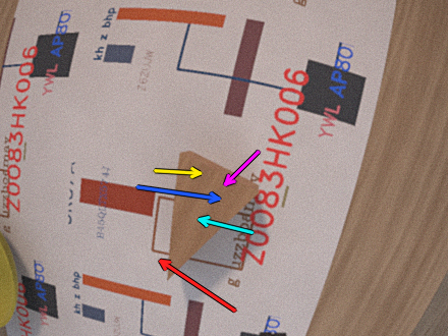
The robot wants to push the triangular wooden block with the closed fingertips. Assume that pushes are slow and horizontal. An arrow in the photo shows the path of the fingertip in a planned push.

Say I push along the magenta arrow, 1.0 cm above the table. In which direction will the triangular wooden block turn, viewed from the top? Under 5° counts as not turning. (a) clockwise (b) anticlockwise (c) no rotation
c
